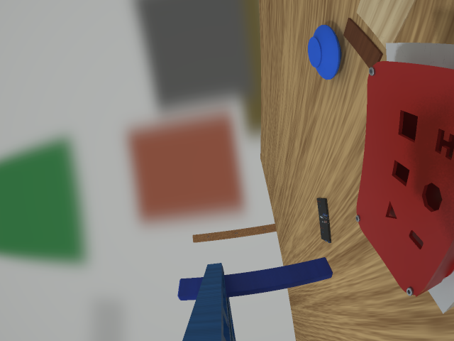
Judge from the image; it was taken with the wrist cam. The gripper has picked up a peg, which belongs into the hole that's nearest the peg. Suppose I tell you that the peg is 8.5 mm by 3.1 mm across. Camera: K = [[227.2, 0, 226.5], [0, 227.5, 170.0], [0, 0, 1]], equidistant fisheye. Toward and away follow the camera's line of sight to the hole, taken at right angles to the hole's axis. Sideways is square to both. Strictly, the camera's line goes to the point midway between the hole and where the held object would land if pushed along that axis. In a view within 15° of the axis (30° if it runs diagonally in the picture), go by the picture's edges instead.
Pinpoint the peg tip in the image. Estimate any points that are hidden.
(329, 267)

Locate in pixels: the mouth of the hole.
(415, 239)

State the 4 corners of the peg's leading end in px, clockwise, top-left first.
(326, 257), (333, 272), (332, 276), (325, 261)

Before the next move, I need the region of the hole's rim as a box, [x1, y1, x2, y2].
[408, 229, 423, 250]

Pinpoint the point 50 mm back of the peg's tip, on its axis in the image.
(193, 288)

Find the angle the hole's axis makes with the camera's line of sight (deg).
48 degrees

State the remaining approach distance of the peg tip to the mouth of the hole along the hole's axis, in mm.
43.8 mm

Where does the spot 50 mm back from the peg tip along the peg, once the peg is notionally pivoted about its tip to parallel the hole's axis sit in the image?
(193, 288)

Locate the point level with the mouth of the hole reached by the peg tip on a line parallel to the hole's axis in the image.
(414, 238)

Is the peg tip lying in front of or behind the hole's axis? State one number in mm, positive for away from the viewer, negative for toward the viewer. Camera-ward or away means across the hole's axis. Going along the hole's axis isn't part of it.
0.6

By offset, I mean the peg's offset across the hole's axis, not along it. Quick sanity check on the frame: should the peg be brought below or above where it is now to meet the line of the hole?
Below

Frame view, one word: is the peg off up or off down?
up

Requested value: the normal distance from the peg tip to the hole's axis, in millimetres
1.1 mm
